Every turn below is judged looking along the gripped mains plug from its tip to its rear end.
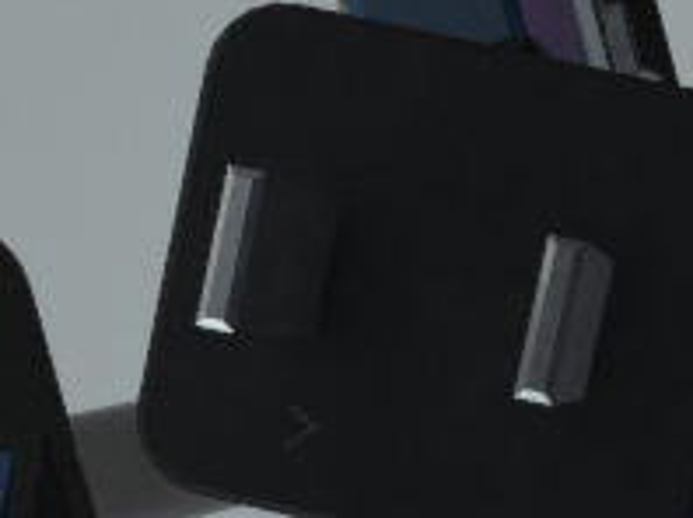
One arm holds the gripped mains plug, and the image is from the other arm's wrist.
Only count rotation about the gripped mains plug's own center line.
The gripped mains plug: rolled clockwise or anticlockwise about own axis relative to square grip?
Clockwise
